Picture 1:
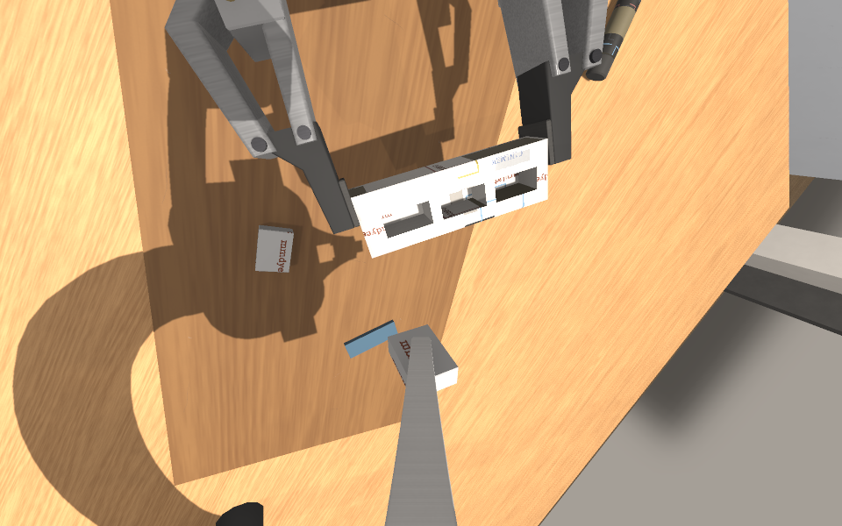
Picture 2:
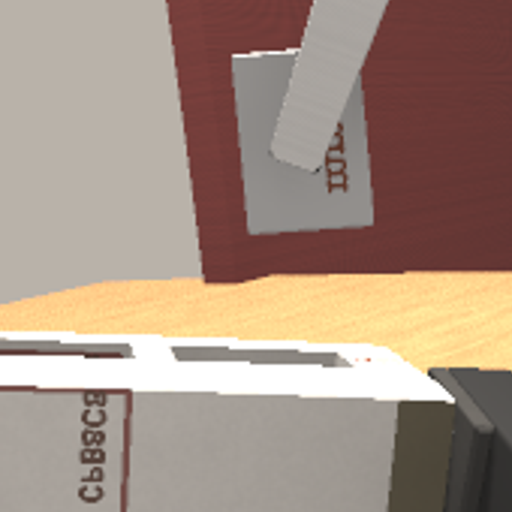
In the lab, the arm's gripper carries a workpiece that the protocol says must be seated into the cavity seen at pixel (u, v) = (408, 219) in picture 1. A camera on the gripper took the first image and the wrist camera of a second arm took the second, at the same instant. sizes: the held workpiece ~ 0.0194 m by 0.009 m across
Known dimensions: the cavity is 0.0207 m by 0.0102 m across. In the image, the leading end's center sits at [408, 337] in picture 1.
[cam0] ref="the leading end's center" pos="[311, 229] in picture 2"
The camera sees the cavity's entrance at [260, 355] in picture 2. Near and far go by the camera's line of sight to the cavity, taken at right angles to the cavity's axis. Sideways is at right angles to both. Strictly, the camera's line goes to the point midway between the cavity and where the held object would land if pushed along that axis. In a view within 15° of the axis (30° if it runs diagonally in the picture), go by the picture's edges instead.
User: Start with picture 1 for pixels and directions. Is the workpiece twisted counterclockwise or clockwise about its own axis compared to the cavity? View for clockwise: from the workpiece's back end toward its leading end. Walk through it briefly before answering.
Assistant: Across its leading end, its midline runs from [388, 343] to [426, 331]
Matched to the cavity, that would run from [389, 346] to [426, 328]
So it's rolled about 12° clockwise
Answer: clockwise

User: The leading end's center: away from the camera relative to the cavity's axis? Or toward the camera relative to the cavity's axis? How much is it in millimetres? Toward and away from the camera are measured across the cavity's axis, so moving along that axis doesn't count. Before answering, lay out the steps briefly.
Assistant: Picture 1: leading end at [408, 337], cavity at [408, 219]
Picture 2: leading end at [311, 229], cavity at [260, 355]
Let g be the gap along the axis, d the offset away from picture 1's camera, and s the offset to the right in picture 1
s ≈ -22.7 mm
In picture 1 it looks 41.3 mm out along the axis: 0.39 g + 0.89 d + 0.22 s = 41.3
In picture 2 it looks 20.4 mm out along the axis: 0.98 g + 0.17 d - 0.06 s = 20.4
Solving: g = 11.3 mm, d = 47.1 mm
Answer: away, 47.1 mm

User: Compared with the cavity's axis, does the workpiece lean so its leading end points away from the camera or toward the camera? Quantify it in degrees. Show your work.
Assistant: If it were straight, the workpiece would be seen about 43° from end-on
It's seen about 47° from end-on
Its back end leans 47 - 43 = 4° away from the camera, so its leading end points toward the camera
Answer: toward, 4 degrees

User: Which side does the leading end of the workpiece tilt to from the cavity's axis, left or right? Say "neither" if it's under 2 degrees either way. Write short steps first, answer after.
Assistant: Leading end at [408, 337]
20 mm back along its center line: [427, 369]
If it were straight, that would be at [420, 370]
The difference has a component of 6.3 px right
At about 2.53 px/mm, that's 6.3 / 2.53 = 2.5 mm
Its back end leans asin(2.5 / 20) = 7° that way, so its leading end points left
Answer: left

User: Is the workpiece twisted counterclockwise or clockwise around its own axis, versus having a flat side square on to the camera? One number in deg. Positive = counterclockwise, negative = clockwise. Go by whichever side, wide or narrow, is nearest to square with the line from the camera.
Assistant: -21
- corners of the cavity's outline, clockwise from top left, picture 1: [380, 215], [428, 200], [433, 223], [387, 238]
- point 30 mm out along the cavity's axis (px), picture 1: [430, 247]
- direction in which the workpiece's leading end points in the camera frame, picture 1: [-0.42, -0.44, 0.80]
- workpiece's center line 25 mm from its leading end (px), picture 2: [296, 71]
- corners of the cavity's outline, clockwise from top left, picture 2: [168, 344], [336, 351], [356, 368], [176, 360]
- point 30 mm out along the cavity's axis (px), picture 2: [275, 96]
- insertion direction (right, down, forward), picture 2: [-0.04, 0.96, 0.26]
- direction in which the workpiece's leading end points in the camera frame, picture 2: [0.10, 0.97, 0.20]
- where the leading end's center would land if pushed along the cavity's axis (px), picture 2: [306, 302]
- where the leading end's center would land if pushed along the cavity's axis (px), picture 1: [402, 321]

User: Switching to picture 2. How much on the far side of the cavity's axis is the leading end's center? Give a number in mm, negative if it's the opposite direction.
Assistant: +51.7

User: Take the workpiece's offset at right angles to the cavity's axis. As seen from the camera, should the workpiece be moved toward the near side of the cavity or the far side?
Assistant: near
